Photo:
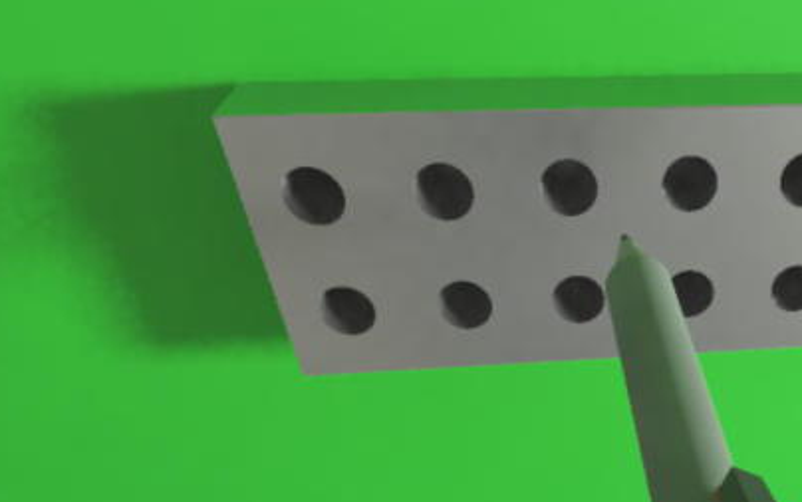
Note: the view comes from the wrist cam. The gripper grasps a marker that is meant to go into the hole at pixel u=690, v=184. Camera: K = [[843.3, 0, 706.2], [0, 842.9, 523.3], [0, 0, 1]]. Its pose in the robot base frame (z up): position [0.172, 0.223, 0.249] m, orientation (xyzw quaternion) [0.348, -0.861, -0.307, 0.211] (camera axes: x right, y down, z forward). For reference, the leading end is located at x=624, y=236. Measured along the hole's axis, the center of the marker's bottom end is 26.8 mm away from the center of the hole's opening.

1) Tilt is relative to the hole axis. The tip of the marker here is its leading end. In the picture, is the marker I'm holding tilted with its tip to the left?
Yes
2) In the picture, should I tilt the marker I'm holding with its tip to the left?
No
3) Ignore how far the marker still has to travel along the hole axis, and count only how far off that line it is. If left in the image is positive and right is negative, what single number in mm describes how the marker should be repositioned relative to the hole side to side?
-19.3 mm
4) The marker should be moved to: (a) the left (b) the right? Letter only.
b
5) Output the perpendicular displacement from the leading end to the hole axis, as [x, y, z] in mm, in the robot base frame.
[-12.4, -15.1, 0.0]
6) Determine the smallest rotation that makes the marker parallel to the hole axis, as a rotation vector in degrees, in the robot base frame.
[-1, 2, 0]
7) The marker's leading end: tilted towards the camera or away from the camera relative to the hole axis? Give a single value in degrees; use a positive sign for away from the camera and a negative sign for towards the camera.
-1
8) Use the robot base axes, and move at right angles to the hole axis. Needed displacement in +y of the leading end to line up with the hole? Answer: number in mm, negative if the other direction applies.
-15.1
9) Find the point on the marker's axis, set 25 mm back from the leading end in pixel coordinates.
x=638, y=286
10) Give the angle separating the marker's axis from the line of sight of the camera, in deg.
25
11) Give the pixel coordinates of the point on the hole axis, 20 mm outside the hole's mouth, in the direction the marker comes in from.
x=701, y=215
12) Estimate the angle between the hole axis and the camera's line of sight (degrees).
22
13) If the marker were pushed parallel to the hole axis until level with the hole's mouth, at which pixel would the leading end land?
x=616, y=192
